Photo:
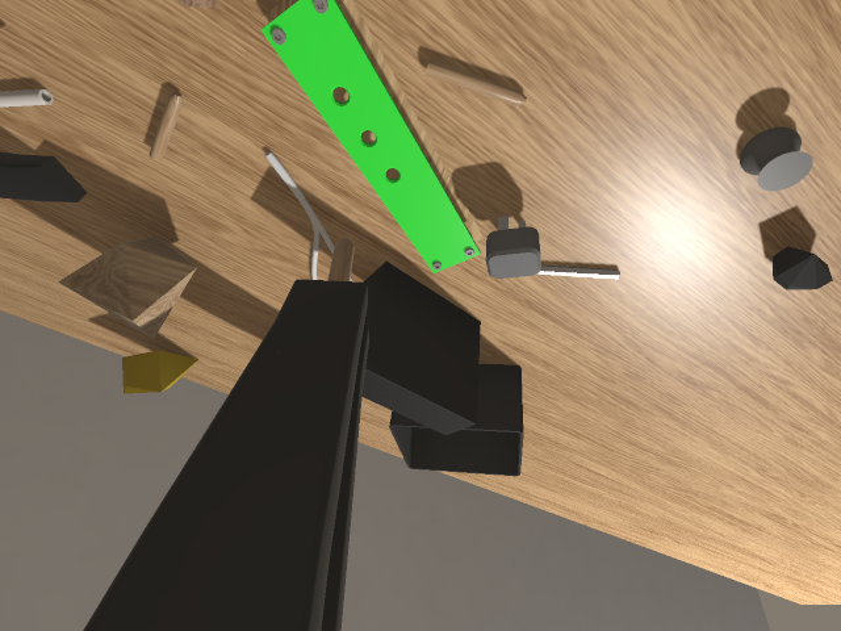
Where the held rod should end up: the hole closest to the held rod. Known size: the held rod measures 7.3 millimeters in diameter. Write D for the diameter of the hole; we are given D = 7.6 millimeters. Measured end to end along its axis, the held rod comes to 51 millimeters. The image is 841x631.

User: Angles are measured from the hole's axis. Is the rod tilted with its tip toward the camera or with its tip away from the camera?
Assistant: It's tilted 5° with its tip away from the camera.
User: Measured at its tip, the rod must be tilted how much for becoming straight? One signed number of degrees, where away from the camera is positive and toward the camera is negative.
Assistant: -5°
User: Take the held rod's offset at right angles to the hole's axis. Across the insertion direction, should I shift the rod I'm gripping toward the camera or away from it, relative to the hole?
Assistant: I should shift it toward the camera.
